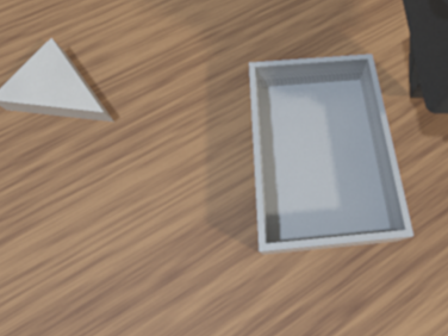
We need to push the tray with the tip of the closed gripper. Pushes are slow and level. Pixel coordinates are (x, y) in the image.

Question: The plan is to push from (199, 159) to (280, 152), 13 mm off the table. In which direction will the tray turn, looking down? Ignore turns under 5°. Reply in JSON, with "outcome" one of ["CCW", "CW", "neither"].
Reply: {"outcome": "neither"}
